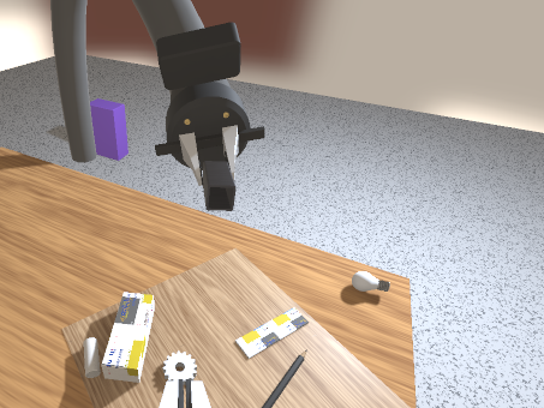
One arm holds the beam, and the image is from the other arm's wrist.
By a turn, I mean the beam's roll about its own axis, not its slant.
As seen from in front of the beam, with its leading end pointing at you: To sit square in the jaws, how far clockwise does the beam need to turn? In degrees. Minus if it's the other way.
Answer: -11
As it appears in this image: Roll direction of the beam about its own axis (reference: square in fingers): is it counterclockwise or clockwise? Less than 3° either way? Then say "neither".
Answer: clockwise
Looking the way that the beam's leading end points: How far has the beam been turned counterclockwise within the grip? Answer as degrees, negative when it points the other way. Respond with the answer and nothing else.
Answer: 11
